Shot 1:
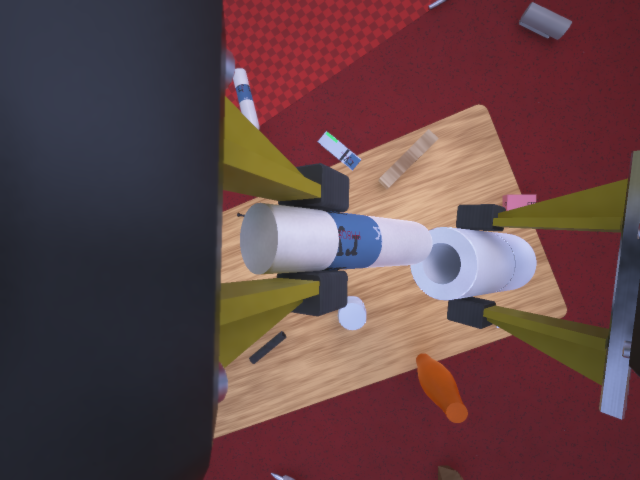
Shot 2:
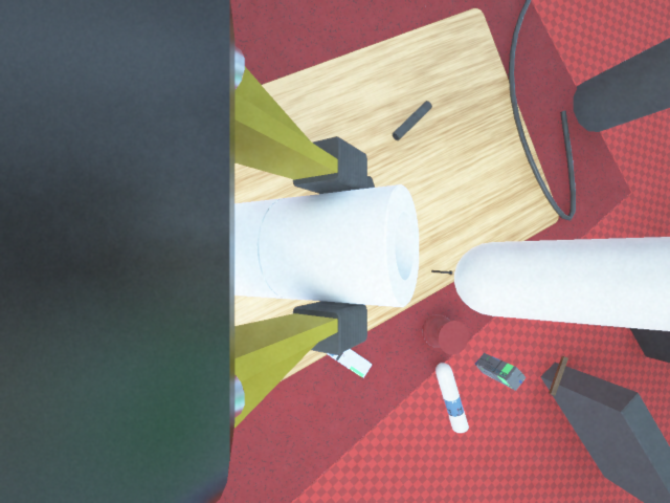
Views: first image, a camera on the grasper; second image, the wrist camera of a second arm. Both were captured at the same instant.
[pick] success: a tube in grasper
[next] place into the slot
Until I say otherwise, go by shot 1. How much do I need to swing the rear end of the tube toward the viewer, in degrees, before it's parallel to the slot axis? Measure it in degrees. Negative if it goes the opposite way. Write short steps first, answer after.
If it were straight, the tube would be seen about 34° from end-on
It's seen about 29° from end-on
Its rear end leans 34 - 29 = 5° toward the viewer, so its tip points away from the viewer
=> -5
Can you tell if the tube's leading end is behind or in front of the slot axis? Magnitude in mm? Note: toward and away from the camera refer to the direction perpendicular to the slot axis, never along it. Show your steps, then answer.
Shot 1: tip at (420, 243), slot at (440, 263)
Shot 2: tip at (455, 277), slot at (405, 246)
Let g be the gap along the axis, d the offset away from shot 1's camera, and s the offset downward in shot 1
s ≈ -8.3 mm
In shot 1 it looks 7.4 mm out along the axis: 0.51 g + 0.86 d + 0.05 s = 7.4
In shot 2 it looks 12.1 mm out along the axis: 0.96 g + 0.26 d - 0.02 s = 12.1
Solving: g = 11.9 mm, d = 2.0 mm
=> Behind, 2.0 mm
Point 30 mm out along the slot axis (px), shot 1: (395, 264)
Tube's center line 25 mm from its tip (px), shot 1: (384, 242)
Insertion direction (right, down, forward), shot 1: [0.80, 0.02, 0.60]
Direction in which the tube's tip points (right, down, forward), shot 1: [0.74, 0.01, 0.67]
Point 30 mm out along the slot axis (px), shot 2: (543, 243)
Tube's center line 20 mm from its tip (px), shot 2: (553, 280)
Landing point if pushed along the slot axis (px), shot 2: (408, 276)
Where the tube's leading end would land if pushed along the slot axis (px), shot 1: (436, 244)
